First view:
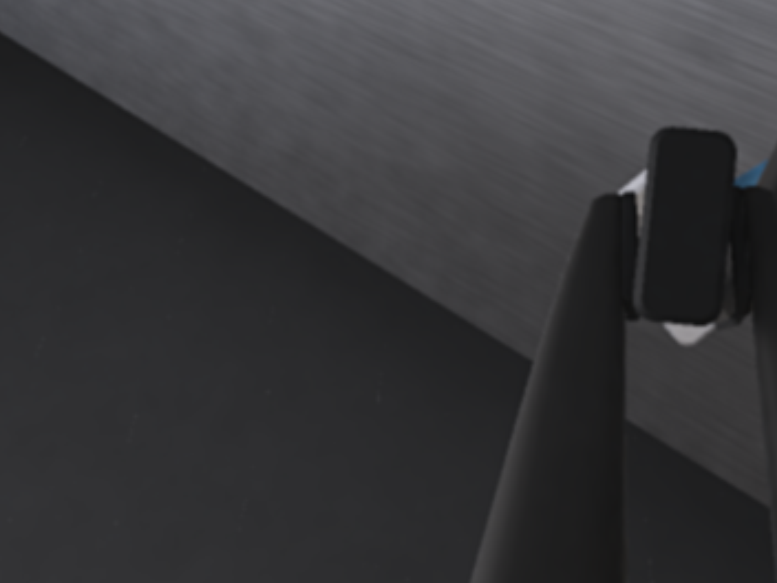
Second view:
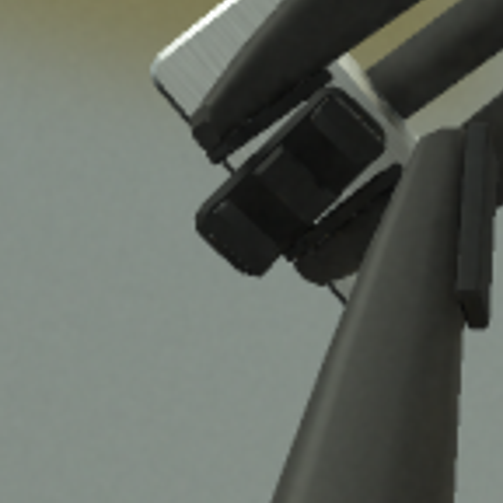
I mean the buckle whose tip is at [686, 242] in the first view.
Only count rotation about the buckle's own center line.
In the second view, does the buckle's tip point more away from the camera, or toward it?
toward
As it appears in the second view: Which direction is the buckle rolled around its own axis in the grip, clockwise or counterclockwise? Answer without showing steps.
counterclockwise
